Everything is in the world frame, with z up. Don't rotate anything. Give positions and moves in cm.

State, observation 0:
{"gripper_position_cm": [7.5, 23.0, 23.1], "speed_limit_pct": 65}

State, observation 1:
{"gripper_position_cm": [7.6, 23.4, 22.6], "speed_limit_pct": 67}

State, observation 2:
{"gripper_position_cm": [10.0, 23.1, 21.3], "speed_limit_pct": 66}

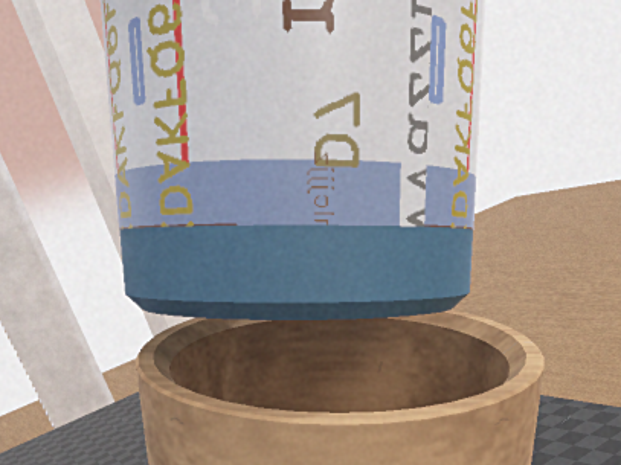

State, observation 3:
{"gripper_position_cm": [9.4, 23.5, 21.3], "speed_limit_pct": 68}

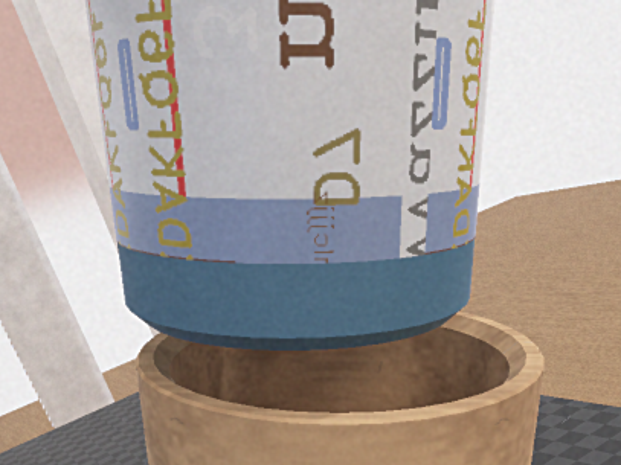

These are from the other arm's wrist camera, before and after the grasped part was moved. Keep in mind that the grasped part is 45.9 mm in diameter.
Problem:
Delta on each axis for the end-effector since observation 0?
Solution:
[1.9, 0.5, -1.8]

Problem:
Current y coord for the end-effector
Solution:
23.5
